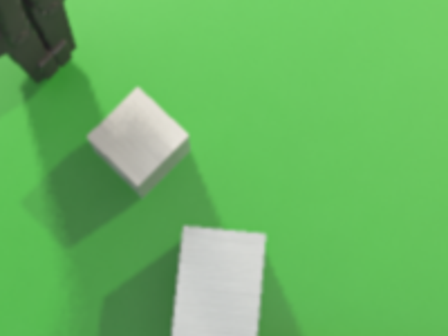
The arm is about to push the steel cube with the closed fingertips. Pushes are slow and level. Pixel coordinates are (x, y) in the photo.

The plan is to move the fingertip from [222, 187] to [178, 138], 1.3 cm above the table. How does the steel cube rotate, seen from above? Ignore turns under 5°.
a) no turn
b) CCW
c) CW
b
